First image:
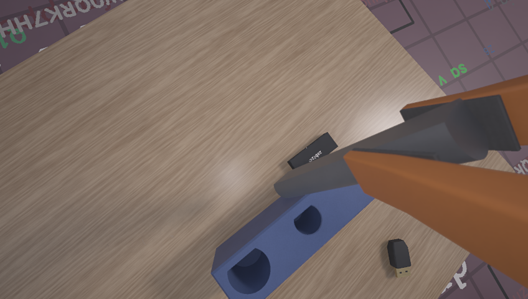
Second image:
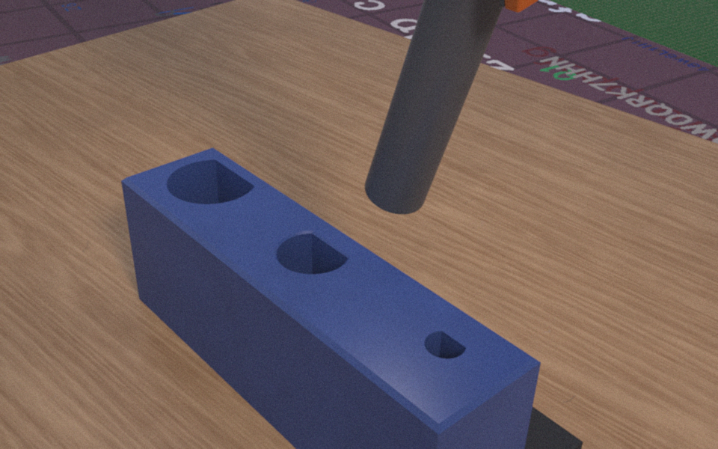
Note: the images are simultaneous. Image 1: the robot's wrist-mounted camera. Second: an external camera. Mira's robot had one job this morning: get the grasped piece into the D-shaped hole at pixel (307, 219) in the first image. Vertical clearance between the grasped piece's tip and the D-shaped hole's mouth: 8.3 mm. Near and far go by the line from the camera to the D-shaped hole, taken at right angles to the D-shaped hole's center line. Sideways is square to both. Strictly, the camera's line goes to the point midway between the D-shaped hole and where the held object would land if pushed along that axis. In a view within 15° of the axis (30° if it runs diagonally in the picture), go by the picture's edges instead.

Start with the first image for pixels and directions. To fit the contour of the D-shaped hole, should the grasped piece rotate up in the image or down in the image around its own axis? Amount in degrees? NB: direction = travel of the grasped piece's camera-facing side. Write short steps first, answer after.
Across its tip, its midline runs from x=279, y=175 to x=292, y=192
Matched to the D-shaped hole, that would run from x=279, y=175 to x=292, y=192
So it's rolled about 0°
So: 0 deg
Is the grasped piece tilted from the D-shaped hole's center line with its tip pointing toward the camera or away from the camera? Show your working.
Tip at x=285, y=184
50 mm back along its center line: x=338, y=166
If it were straight, that would be at x=315, y=187
The difference has a component of 18.1 px away from the camera
At about 2.21 px/mm, that's 18.1 / 2.21 = 8.2 mm
Its tail end leans asin(8.2 / 50) = 9° that way, so its tip points toward the camera
So: toward
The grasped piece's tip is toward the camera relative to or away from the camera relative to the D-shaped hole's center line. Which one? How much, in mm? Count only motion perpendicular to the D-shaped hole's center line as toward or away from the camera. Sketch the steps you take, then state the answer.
The first image: tip at x=285, y=184, D-shaped hole at x=307, y=219
The second image: tip at x=394, y=191, D-shaped hole at x=312, y=251
Let g be the gap along the axis, d the offset away from the first image's camera, and s the offset downward in the first image
s ≈ -17.0 mm
In the first image it looks -21.9 mm out along the axis: 0.39 g + 0.91 d + 0.13 s = -21.9
In the second image it looks 17.3 mm out along the axis: 0.82 g - 0.54 d + 0.19 s = 17.3
Solving: g = 8.4 mm, d = -25.2 mm
So: 25.2 mm toward
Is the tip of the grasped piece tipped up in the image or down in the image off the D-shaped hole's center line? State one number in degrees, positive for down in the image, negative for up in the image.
+15
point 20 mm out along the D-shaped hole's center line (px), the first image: x=319, y=226
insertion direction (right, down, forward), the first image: [-0.14, 0.14, 0.98]
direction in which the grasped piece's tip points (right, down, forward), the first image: [-0.38, 0.31, 0.87]
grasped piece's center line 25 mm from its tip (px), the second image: x=418, y=127
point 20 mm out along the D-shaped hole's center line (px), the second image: x=311, y=189
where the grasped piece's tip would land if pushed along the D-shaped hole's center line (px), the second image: x=393, y=215
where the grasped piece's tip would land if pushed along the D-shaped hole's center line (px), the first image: x=282, y=183
